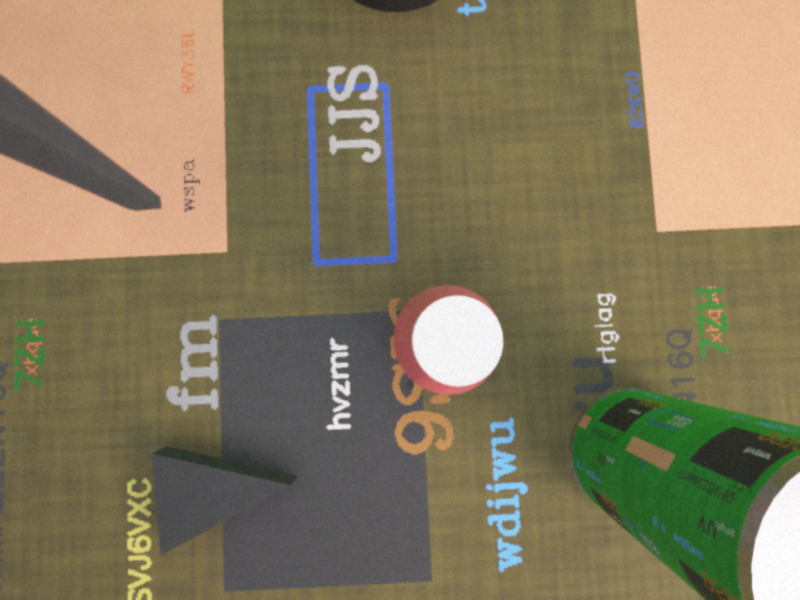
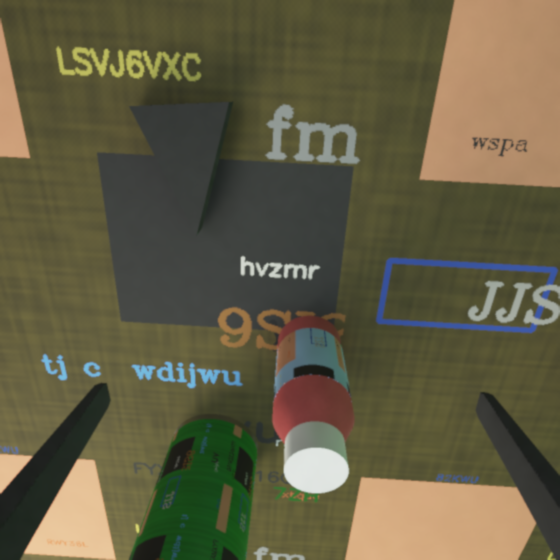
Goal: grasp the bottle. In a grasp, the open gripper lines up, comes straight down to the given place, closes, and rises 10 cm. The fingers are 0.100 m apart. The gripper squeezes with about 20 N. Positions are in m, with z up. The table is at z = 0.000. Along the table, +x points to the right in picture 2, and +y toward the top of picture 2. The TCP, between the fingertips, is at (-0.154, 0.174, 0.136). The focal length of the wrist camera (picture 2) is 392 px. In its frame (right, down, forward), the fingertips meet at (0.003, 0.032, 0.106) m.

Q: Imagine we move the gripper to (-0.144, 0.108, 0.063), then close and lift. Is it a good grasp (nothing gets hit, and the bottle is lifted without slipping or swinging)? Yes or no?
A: Yes
